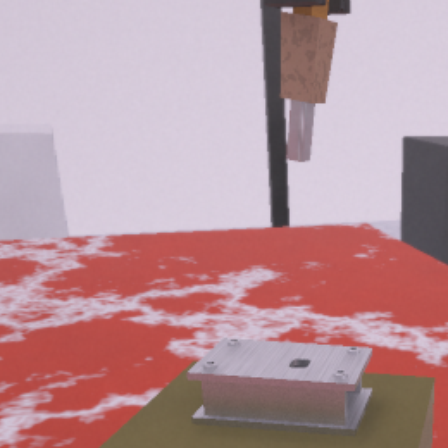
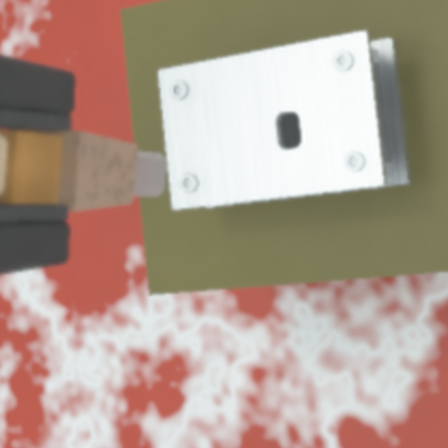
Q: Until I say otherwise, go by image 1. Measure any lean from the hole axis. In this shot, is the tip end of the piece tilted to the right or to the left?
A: It's tilted to the left.

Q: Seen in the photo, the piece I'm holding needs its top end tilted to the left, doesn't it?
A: Yes

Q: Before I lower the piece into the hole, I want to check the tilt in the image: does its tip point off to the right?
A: No

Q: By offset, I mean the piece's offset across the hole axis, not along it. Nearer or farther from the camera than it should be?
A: nearer

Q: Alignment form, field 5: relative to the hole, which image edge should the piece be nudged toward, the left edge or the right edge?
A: Left edge

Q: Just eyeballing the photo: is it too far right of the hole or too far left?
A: It's too far right.

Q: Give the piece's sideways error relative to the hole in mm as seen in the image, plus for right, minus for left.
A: +1.5 mm
